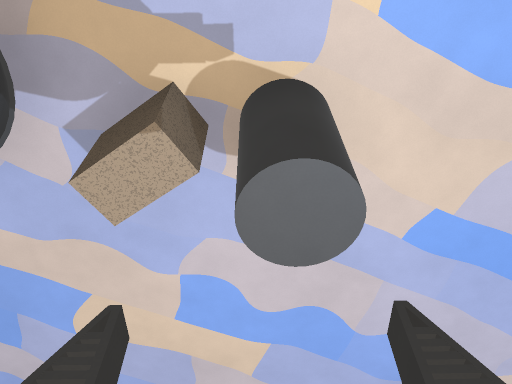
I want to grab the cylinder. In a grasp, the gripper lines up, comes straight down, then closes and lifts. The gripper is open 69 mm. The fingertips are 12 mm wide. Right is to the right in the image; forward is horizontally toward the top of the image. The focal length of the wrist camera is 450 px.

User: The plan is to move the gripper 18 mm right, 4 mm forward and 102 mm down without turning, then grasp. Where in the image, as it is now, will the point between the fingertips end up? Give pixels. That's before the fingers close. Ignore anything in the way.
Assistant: (294, 138)

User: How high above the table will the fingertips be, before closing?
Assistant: 85 mm

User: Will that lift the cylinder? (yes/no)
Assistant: no

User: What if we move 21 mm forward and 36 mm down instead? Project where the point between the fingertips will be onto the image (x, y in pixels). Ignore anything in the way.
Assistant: (256, 179)

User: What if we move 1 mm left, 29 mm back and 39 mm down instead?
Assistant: (254, 293)
